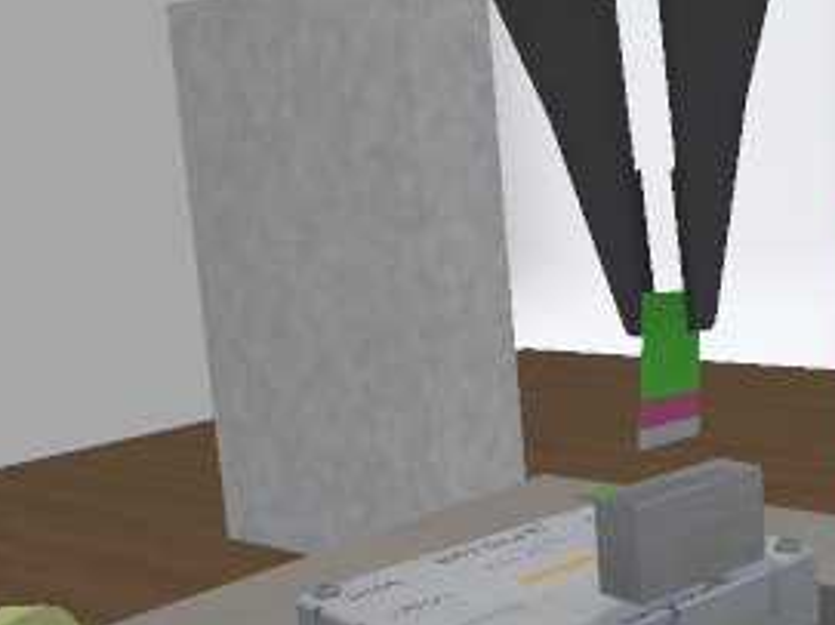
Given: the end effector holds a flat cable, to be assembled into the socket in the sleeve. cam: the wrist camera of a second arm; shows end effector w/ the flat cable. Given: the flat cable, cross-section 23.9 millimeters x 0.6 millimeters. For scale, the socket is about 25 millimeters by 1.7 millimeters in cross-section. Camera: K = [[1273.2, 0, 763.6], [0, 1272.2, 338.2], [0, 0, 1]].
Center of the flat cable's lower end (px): [670, 441]
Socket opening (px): [680, 479]
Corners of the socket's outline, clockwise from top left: [632, 493], [718, 466], [724, 467], [638, 494]
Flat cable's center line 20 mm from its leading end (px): [672, 345]
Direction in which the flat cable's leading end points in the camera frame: [-0.02, 1.00, 0.08]
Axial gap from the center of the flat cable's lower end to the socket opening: 8.8 mm
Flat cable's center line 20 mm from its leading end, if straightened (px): [664, 346]
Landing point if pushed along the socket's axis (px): [672, 482]
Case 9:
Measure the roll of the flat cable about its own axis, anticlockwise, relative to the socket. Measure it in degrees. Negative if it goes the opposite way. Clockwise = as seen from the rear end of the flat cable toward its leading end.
+17.6
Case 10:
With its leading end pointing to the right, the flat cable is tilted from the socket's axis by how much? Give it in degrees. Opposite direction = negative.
-4.4
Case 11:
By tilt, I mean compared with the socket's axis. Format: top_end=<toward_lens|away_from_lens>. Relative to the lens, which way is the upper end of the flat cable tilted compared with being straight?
top_end=away_from_lens
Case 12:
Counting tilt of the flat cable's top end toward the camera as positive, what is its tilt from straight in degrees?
-4.0°
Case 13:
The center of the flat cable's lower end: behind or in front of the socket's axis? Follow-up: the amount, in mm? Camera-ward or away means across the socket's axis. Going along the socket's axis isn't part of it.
Can't tell exactly from this view: somewhere between 5.0 mm in front and 6.0 mm behind. I'd look again from closer, or from another side.
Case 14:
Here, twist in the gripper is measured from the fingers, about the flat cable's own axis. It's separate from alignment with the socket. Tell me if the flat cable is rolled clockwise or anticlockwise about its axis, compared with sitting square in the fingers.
Clockwise
